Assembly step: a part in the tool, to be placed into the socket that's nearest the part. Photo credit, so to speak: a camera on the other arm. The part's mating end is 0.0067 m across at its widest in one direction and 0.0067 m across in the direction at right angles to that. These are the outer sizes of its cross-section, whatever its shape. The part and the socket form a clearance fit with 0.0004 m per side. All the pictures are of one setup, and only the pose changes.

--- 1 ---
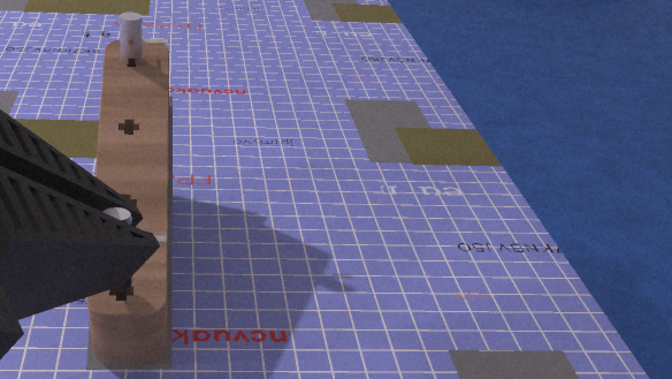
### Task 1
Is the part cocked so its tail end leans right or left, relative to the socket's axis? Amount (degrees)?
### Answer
0 degrees
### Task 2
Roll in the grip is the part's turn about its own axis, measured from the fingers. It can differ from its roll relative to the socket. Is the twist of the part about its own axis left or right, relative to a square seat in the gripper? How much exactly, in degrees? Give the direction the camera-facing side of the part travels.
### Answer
left, 27 degrees
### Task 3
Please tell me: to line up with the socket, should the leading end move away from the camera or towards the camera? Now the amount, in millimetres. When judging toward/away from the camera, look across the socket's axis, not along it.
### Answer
away, 0.1 mm
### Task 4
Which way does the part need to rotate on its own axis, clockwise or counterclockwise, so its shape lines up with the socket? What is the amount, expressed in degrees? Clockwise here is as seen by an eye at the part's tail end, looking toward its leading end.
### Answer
0 degrees

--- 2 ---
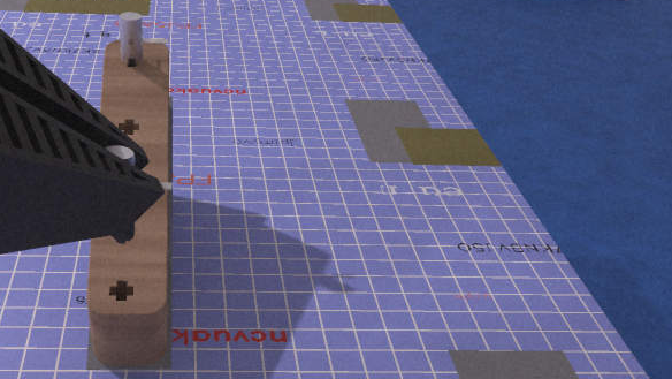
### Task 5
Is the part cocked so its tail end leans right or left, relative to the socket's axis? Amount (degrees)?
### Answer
0 degrees
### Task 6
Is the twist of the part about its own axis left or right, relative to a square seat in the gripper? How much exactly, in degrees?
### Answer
left, 28 degrees
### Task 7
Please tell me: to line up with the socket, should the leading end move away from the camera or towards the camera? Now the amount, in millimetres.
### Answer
towards, 0.2 mm
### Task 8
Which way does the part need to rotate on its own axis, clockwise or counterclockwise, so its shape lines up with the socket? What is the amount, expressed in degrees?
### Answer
counterclockwise, 6 degrees

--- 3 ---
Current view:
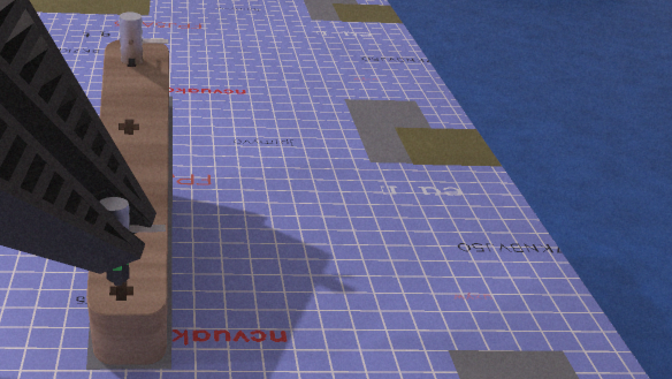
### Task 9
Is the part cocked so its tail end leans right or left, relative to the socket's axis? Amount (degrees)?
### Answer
0 degrees
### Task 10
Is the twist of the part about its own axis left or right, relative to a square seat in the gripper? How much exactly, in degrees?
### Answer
right, 18 degrees
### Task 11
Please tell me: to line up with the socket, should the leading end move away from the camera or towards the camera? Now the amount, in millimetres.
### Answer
away, 3.3 mm
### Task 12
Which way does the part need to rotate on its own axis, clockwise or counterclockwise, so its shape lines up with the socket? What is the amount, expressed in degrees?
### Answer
clockwise, 3 degrees
